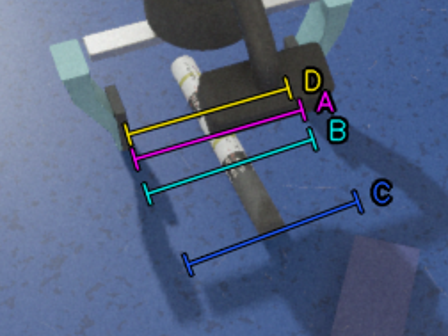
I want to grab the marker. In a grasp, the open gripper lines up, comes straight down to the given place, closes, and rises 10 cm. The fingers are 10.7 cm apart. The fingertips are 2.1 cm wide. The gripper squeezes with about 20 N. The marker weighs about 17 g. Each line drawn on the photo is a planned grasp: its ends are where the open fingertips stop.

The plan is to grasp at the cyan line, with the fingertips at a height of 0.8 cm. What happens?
It's held firmly, and lifts cleanly.
